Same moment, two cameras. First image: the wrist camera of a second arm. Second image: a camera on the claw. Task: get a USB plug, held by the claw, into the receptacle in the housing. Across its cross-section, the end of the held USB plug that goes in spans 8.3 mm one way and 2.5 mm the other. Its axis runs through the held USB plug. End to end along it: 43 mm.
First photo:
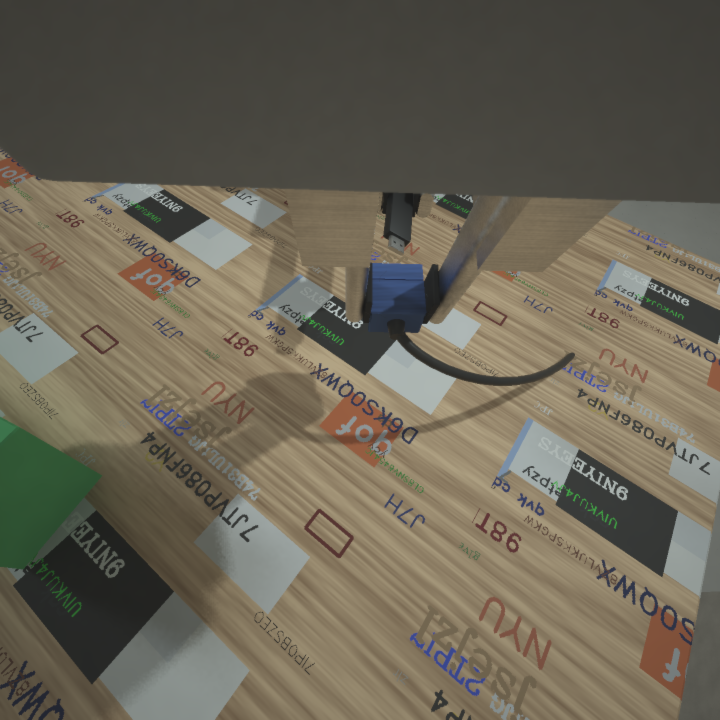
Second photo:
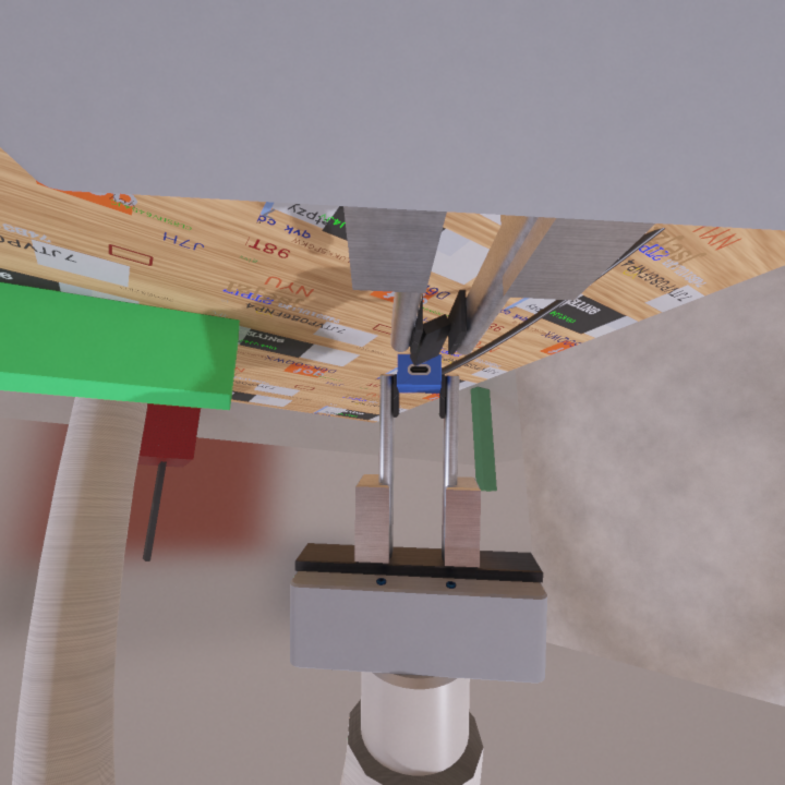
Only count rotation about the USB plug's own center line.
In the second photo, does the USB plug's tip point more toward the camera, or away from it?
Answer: away
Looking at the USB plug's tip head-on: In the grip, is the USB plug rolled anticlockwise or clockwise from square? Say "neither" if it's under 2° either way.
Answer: clockwise
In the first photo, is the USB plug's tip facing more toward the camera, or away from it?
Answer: toward
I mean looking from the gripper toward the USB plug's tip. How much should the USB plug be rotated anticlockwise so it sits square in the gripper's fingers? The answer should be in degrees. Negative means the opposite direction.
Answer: -28
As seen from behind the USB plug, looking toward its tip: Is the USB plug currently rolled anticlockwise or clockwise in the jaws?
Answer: anticlockwise
